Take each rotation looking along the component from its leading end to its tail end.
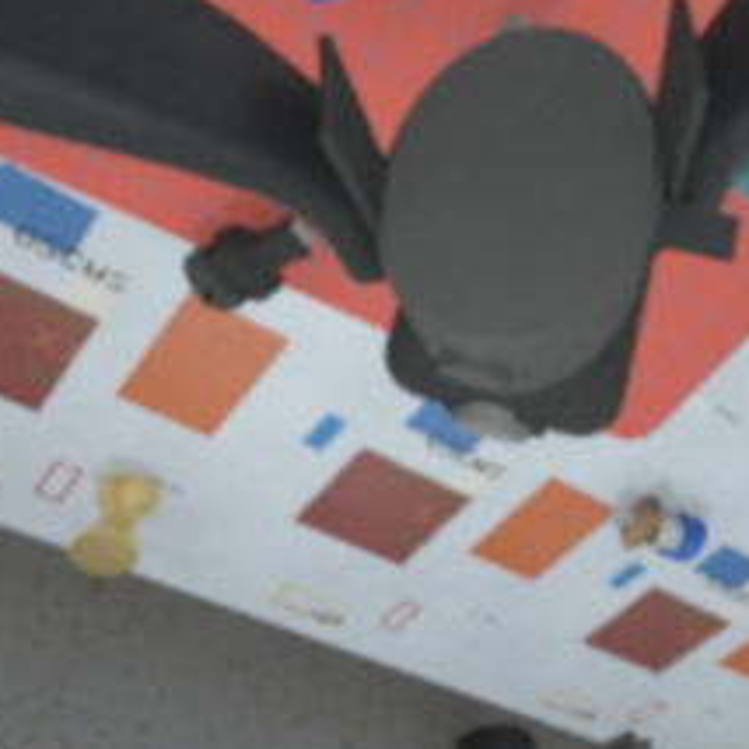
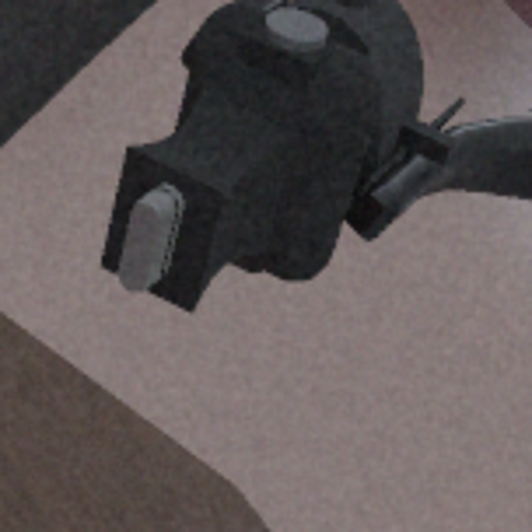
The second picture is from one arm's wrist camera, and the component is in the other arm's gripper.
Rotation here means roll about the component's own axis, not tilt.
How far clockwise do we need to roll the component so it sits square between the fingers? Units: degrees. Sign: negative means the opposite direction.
+21

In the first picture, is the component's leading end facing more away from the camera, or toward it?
Away
